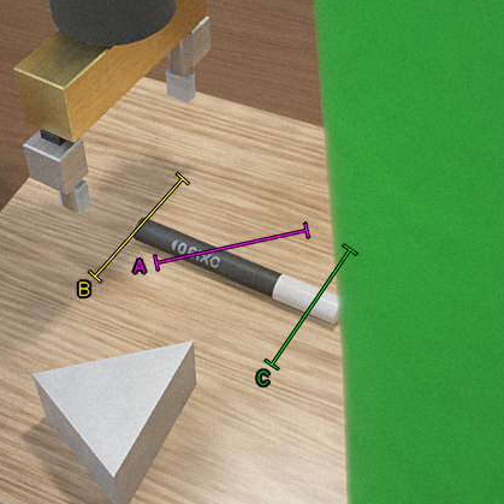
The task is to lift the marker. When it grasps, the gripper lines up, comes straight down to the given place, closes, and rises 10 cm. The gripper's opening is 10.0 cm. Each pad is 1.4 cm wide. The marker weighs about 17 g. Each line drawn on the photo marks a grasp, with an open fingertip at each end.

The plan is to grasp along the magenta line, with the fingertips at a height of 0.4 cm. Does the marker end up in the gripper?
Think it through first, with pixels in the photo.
Open fingertips: (156, 262) and (306, 230)
Way in: clear.
The fingers overlap it by 1.2 cm from their tips.
Width at the pads: 2.8 cm
Once gripped, the pads press on it head-on.
Weight: about 17 g
Center of mass: (235, 268), 3.0 cm horizontally from the middle of where it's gripped
The pads can hold that.
Answer: Yes
